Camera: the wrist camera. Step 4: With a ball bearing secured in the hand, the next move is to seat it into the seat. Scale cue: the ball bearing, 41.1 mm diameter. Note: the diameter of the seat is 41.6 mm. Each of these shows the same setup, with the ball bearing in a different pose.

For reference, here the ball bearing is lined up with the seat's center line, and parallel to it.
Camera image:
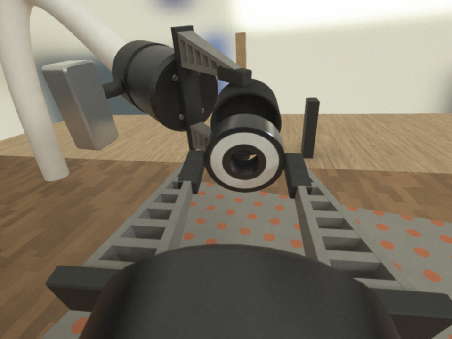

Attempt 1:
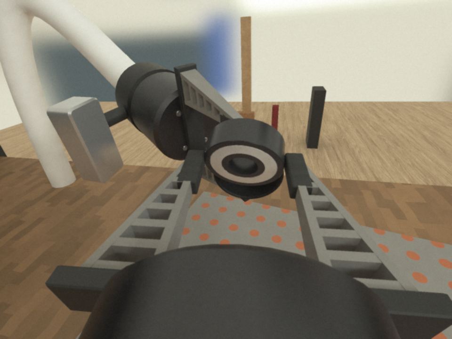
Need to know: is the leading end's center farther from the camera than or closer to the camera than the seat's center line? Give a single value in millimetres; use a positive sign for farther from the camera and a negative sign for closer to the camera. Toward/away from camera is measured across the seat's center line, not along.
-30
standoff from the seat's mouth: 8 mm

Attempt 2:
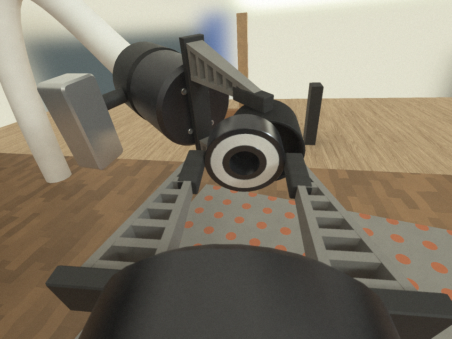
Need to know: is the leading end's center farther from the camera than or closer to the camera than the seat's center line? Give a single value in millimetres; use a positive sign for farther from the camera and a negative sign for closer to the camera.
-9
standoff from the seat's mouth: 5 mm

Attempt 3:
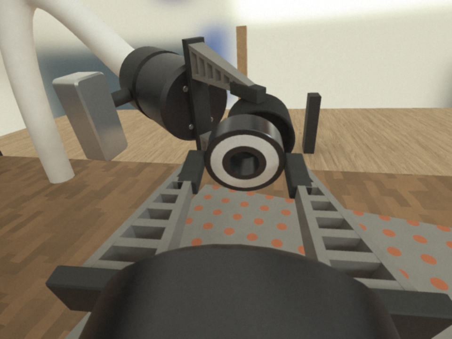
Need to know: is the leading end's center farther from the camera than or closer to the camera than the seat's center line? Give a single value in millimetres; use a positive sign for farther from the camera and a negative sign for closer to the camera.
-10
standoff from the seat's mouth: 21 mm

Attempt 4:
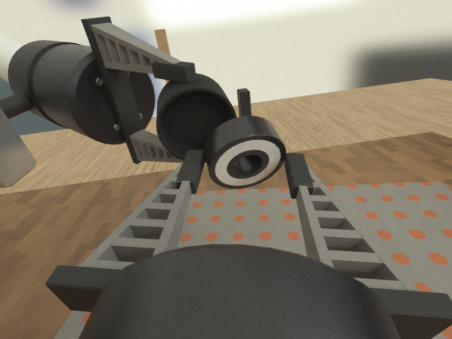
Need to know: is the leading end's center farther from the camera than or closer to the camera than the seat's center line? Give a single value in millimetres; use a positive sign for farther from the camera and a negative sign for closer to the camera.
12
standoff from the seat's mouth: 15 mm

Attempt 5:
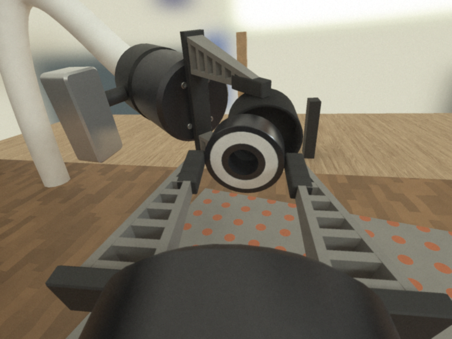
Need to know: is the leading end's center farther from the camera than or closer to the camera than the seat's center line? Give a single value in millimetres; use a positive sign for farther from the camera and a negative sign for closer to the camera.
-2
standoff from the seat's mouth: 11 mm

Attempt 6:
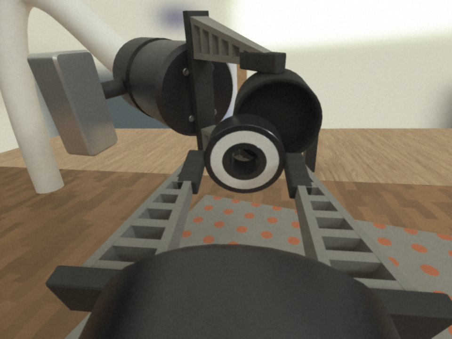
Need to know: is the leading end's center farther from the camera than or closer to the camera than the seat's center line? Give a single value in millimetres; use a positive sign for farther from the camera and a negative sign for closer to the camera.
12
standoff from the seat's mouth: 0 mm

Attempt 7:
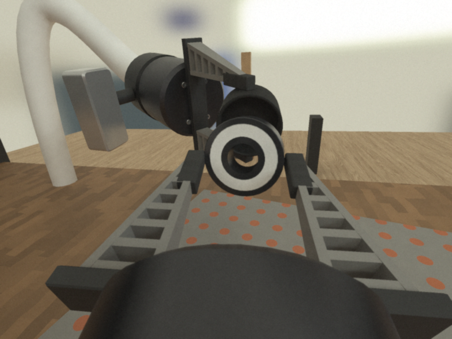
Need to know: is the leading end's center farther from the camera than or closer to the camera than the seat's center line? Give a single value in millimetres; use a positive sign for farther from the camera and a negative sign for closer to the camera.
0
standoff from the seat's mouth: 35 mm
